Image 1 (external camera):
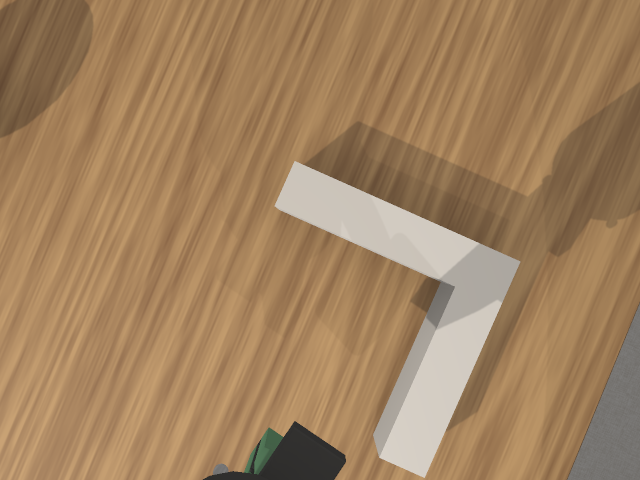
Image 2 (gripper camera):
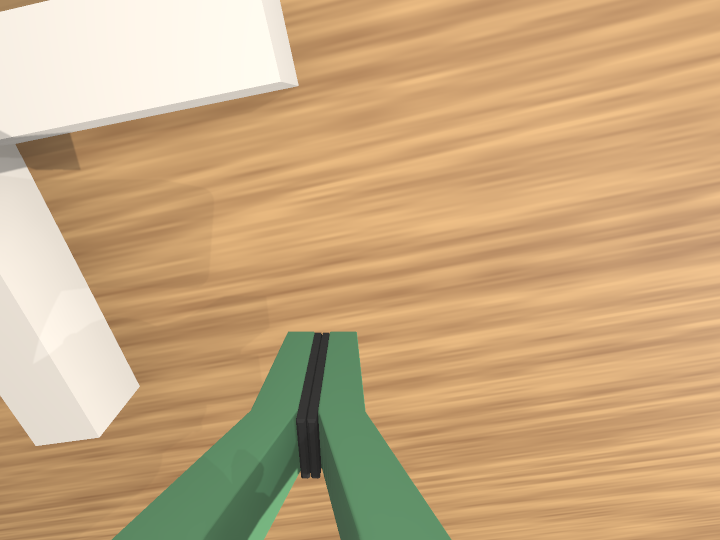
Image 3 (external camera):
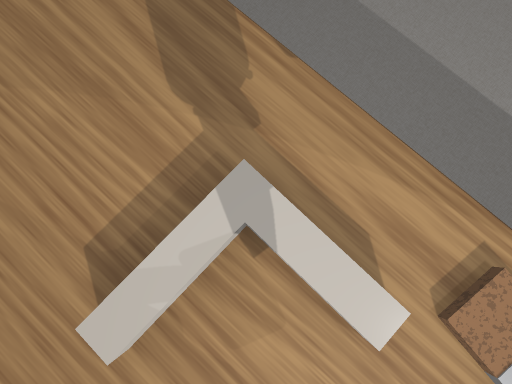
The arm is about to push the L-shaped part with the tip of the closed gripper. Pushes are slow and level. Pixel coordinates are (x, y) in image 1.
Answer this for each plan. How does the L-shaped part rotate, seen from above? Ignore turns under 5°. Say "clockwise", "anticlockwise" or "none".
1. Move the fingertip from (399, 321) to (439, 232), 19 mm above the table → none
